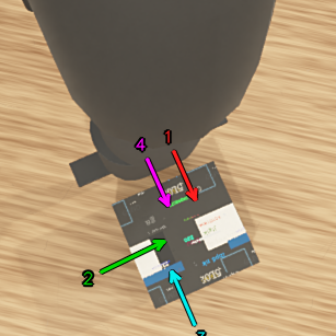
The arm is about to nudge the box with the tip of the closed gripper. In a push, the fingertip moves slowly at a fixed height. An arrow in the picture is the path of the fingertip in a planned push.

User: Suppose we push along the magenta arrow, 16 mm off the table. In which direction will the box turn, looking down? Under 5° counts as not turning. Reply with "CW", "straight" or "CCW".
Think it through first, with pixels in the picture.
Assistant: The push goes from (147, 159) to (167, 204).
In the picture, it goes mostly down.
The center of mass is at (182, 233).
The push's line passes through the center of mass.
Pushing down, through the center of mass, slides it with almost no turn.
Answer: straight
